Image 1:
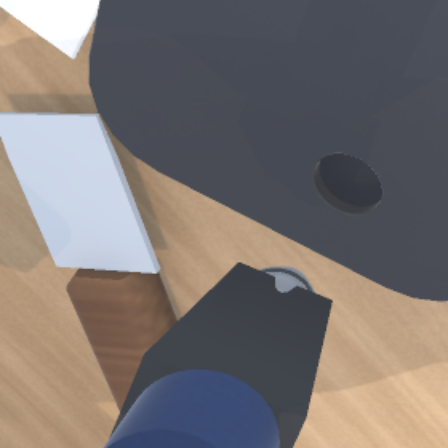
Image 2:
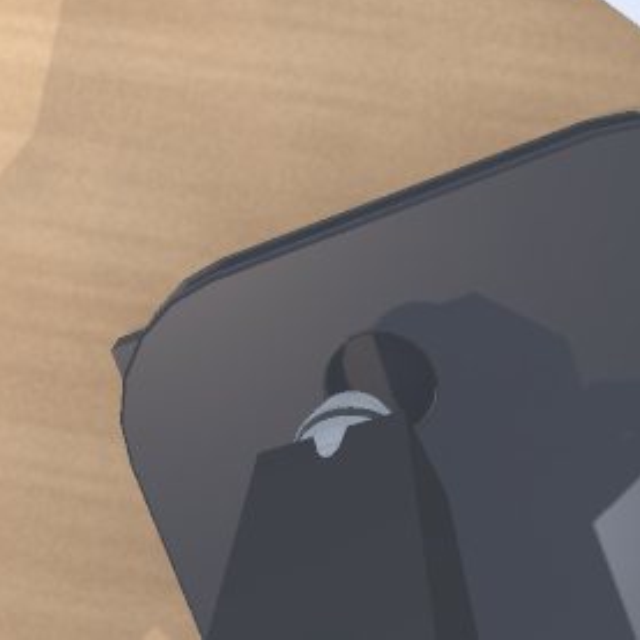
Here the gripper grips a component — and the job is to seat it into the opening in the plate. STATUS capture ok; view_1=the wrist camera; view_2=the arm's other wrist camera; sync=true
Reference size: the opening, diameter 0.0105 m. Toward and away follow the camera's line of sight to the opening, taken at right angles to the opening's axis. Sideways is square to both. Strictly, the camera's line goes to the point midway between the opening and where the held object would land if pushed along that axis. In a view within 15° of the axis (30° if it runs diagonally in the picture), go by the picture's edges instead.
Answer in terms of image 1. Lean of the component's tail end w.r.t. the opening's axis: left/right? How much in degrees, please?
right, 3 degrees
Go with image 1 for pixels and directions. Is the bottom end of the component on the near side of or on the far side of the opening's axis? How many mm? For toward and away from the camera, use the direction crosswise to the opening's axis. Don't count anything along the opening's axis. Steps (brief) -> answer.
Image 1: leading end at x=286, y=287, opening at x=347, y=185
Image 2: leading end at x=353, y=420, opening at x=380, y=388
Let g be the gap along the axis, d the offset away from image 1's camera, and s the offset to the right in image 1
s ≈ 1.2 mm
In image 1 it looks 14.8 mm out along the axis: 0.7 g + 0.71 d = 14.8
In image 2 it looks 2.7 mm out along the axis: 0.32 g - 0.92 d + 0.25 s = 2.7
Solving: g = 17.6 mm, d = 3.5 mm
Final answer: far side, 3.5 mm
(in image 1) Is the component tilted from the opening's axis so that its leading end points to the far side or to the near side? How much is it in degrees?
far side, 20 degrees
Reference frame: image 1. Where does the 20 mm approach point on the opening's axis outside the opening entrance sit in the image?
x=279, y=280
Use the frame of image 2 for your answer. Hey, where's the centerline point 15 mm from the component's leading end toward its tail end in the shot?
x=351, y=559
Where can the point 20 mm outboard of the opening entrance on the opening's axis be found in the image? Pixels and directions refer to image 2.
x=376, y=469
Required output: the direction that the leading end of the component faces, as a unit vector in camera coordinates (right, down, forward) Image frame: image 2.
[0.09, -0.41, 0.91]
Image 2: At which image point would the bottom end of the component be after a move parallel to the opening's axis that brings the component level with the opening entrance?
x=360, y=355
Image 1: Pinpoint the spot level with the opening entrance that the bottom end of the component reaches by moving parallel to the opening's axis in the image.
x=343, y=204
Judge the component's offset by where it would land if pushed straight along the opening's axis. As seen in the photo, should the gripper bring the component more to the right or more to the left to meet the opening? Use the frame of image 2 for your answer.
It should bring it more to the right.
